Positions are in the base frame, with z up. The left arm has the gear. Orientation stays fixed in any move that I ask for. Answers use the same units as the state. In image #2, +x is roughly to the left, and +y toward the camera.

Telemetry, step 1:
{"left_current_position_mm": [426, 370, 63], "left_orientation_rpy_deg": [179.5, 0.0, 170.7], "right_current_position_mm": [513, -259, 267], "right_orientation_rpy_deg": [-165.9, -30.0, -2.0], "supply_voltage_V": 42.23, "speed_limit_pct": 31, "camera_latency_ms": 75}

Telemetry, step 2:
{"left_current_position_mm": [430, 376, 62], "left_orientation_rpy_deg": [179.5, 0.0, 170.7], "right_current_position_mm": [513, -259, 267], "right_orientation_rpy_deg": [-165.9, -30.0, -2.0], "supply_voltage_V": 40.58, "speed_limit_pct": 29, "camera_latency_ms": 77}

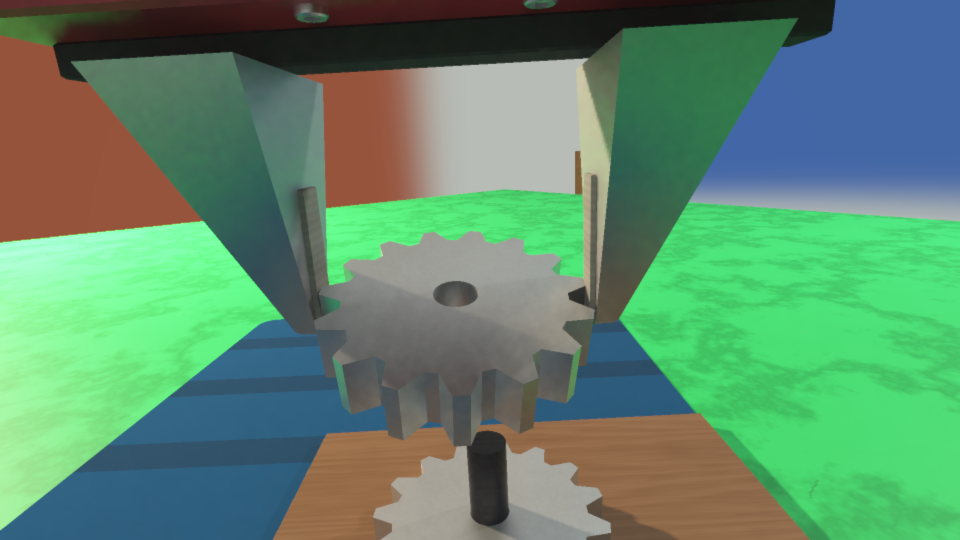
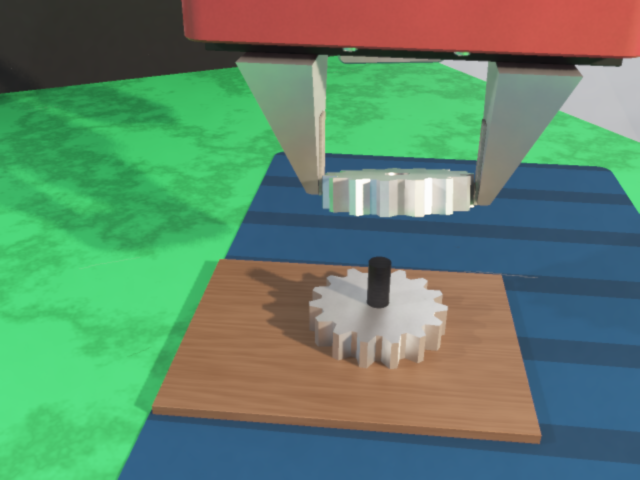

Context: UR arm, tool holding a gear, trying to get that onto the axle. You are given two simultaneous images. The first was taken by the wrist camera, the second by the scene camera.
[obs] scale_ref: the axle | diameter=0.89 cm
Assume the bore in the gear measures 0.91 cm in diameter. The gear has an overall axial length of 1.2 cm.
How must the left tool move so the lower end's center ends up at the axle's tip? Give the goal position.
[435, 374, 37]
